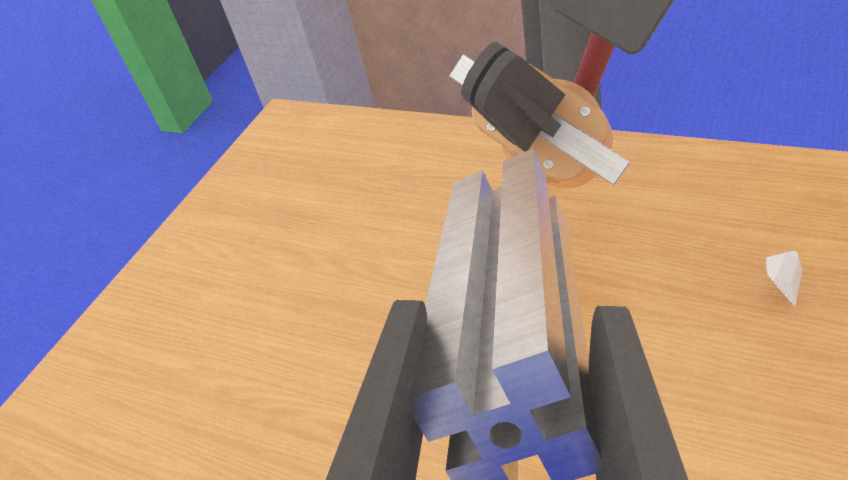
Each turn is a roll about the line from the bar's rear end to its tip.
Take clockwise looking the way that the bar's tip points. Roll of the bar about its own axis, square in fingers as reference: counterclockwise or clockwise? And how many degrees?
counterclockwise, 24.7°

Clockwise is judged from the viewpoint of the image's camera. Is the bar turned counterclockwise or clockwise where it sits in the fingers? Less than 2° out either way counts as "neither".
counterclockwise

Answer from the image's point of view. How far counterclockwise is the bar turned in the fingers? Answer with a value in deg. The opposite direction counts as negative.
24.7

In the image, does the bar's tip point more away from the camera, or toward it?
away
